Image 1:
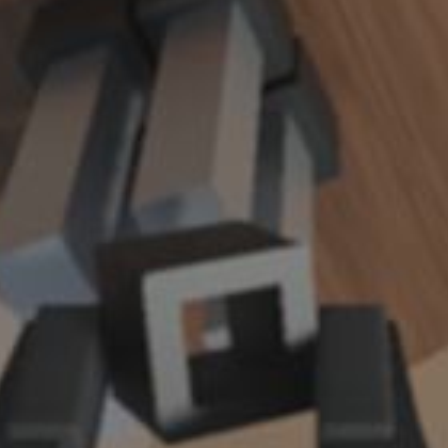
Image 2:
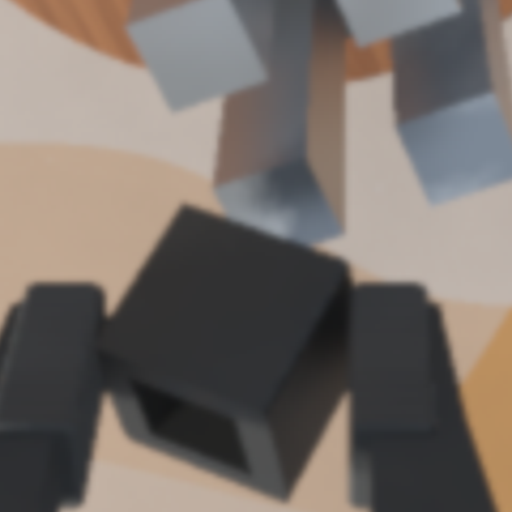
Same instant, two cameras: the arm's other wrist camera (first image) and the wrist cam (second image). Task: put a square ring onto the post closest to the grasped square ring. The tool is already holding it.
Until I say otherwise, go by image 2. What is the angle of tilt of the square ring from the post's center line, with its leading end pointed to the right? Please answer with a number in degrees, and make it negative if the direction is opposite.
24
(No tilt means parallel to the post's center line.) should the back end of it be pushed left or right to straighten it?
right
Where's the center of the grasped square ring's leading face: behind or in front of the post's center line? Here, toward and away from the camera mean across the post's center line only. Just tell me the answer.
in front
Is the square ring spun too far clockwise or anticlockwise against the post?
clockwise
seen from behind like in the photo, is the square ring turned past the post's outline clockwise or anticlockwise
clockwise
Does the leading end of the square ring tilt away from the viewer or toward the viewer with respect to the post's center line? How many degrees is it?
25 deg toward
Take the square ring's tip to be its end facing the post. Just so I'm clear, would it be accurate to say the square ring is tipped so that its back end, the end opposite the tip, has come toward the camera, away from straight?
No
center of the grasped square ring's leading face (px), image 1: [178, 308]
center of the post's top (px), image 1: [189, 230]
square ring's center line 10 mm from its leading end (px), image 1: [211, 329]
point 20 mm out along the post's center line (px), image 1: [175, 333]
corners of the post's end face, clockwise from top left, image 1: [130, 209], [211, 181], [247, 250], [168, 277]
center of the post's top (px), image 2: [278, 212]
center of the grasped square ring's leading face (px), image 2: [276, 281]
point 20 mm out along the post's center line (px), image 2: [271, 331]
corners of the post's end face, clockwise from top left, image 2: [211, 188], [306, 156], [344, 235], [252, 265]
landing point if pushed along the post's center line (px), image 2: [281, 202]
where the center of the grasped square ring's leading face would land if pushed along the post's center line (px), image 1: [187, 239]
